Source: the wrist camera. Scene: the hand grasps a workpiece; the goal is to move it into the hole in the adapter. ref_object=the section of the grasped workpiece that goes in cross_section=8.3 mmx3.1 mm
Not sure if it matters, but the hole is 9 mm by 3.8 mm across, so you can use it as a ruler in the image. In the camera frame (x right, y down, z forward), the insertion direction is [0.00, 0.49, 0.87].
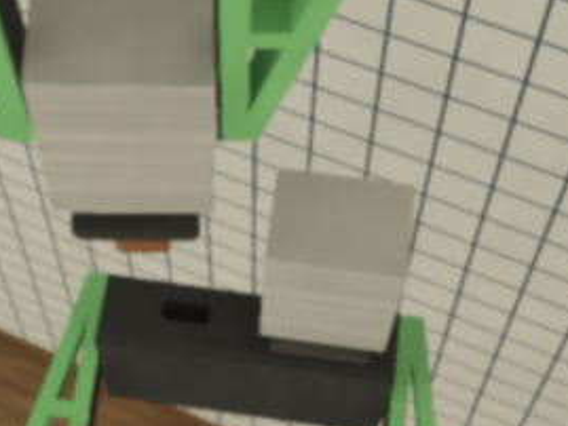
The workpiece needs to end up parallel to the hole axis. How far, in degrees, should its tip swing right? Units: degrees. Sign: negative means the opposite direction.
+1
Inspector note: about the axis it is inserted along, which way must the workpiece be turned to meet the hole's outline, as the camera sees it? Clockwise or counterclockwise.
clockwise
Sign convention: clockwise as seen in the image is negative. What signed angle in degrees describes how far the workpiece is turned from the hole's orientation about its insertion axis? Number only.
8
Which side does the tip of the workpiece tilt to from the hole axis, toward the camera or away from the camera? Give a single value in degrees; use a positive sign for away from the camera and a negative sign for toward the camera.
0
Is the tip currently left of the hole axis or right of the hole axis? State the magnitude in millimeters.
5.7 mm left
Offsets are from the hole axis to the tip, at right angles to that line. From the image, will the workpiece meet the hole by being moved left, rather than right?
No
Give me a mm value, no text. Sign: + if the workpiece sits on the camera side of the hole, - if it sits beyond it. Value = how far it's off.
4.6
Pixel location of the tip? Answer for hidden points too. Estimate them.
(143,243)
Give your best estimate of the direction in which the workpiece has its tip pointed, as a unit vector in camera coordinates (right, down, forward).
[-0.01, 0.50, 0.87]
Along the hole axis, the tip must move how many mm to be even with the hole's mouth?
44.4 mm
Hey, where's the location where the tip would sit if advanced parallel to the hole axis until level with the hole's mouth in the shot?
(157,340)
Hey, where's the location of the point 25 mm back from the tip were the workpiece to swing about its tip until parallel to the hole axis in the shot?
(132,171)
